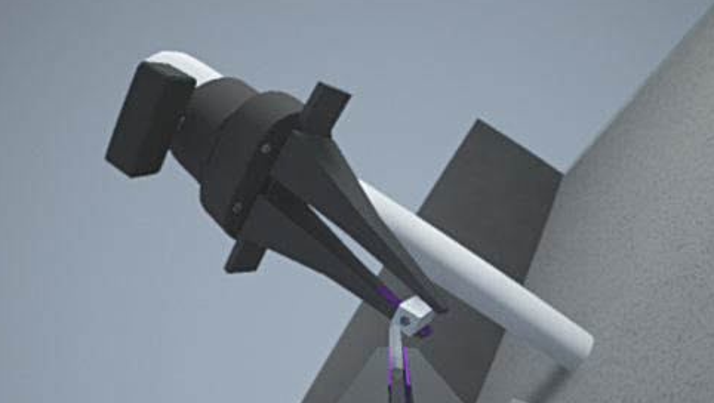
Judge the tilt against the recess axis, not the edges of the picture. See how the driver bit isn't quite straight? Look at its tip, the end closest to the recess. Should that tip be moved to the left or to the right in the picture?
Right
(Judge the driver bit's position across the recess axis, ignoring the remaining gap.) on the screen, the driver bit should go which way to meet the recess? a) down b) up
b
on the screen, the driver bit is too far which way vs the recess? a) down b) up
a
